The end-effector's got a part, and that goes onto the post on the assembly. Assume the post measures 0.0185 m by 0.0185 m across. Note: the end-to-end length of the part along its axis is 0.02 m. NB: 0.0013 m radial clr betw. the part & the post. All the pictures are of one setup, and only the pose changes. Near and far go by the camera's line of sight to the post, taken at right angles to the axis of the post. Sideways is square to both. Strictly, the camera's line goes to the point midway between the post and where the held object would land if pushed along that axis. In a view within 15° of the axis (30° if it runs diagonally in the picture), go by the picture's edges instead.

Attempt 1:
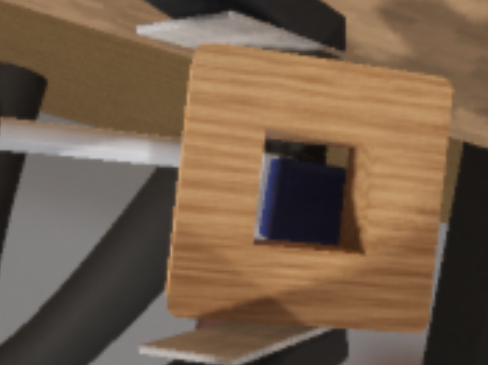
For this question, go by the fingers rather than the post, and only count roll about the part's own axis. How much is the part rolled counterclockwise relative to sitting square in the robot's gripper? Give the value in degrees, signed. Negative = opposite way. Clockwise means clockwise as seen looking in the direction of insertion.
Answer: -7
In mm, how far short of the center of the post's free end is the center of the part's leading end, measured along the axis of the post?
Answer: Unclear when looking along the axis: probably 0 to 13 mm. A look from the side would help.

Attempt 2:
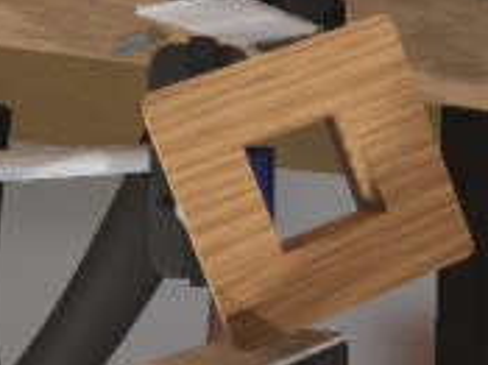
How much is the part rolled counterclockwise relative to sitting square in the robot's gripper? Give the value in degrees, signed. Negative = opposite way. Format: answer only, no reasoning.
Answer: 20
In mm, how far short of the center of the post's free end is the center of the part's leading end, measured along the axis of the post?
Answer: Unclear when looking along the axis: probably 11 to 29 mm. A look from the side would help.

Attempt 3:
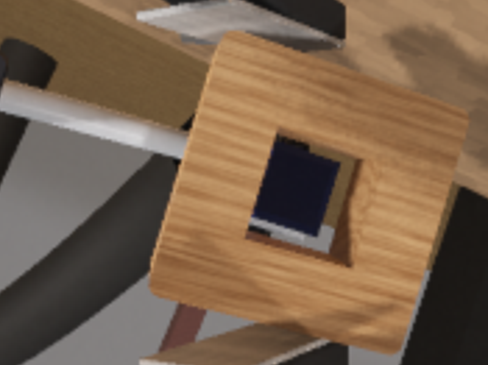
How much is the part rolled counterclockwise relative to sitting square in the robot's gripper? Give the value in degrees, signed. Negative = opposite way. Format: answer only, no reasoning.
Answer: -17
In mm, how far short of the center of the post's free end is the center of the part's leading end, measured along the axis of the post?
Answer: Unclear when looking along the axis: probably 4 to 21 mm. A look from the side would help.

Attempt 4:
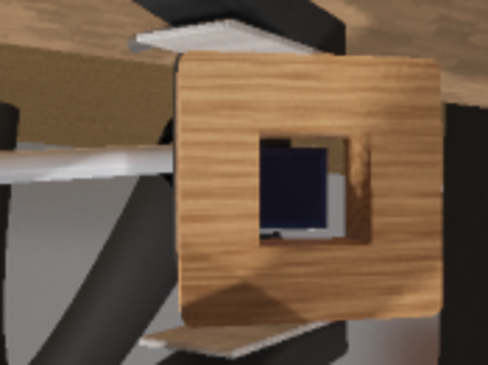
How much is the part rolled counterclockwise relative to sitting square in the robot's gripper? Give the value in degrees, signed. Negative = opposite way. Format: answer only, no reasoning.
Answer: 0
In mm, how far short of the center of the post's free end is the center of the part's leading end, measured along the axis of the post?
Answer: Unclear when looking along the axis: probably 0 to 16 mm. A look from the side would help.

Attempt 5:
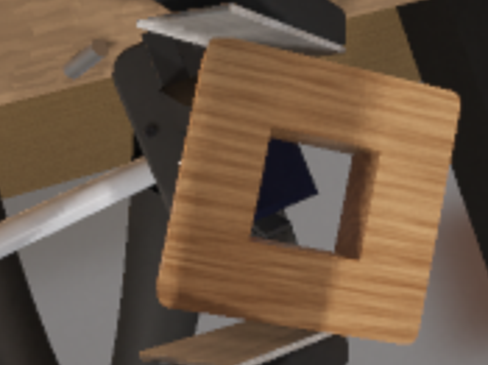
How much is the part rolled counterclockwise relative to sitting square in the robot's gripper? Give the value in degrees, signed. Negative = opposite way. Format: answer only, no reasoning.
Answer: -12
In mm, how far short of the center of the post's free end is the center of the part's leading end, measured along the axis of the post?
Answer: Unclear when looking along the axis: probably 0 to 11 mm. A look from the side would help.

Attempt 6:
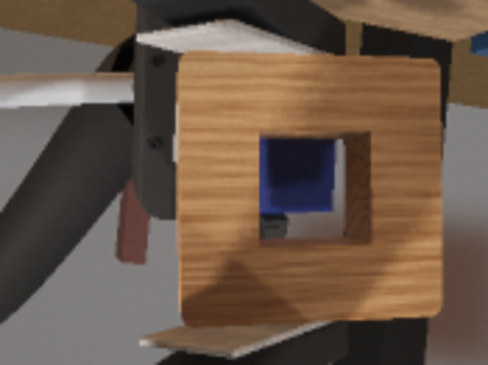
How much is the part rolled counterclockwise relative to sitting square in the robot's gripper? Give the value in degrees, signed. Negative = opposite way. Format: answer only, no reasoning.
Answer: 0
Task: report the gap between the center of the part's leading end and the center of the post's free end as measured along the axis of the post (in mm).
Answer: 15.4

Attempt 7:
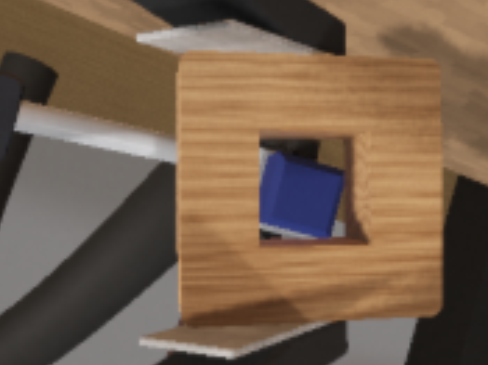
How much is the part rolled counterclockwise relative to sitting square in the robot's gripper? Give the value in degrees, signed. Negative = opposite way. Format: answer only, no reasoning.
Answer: 0
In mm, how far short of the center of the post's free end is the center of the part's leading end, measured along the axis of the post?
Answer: Unclear when looking along the axis: probably 17 to 35 mm. A look from the side would help.

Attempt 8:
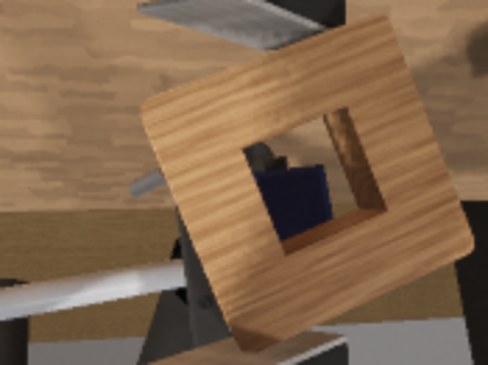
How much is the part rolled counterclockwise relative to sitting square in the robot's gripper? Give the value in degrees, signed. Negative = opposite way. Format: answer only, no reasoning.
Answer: 22
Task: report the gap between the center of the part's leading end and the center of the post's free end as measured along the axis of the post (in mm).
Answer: 12.3
